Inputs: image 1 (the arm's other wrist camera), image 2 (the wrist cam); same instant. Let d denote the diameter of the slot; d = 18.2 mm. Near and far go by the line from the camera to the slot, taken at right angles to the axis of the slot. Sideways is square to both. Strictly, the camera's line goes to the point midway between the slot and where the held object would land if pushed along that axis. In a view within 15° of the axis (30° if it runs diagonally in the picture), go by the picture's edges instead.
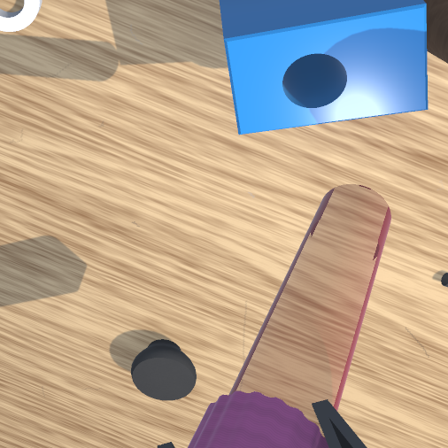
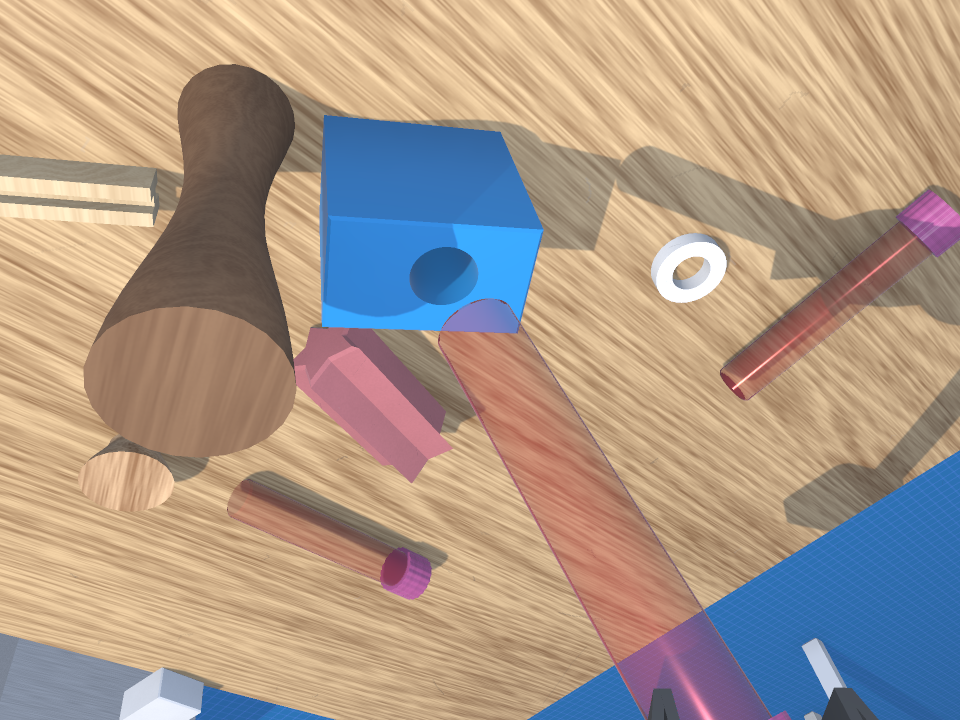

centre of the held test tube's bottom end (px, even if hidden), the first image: (355, 212)
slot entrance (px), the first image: (314, 81)
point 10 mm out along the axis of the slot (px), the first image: (319, 96)
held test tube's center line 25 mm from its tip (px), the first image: (337, 259)
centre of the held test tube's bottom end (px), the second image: (473, 324)
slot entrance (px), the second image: (444, 276)
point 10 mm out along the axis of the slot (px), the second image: (449, 299)
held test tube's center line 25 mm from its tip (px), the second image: (529, 419)
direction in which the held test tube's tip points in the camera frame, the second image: [-0.43, -0.74, 0.51]
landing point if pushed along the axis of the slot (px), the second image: (445, 217)
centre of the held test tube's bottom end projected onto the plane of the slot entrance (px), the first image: (326, 129)
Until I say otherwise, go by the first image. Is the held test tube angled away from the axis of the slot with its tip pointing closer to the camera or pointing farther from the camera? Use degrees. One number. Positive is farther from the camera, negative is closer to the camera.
14
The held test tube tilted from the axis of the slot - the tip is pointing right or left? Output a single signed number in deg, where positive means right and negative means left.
16
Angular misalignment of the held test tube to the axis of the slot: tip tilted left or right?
right
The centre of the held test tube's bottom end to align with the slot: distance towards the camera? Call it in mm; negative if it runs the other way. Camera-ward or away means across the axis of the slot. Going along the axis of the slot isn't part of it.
17.4
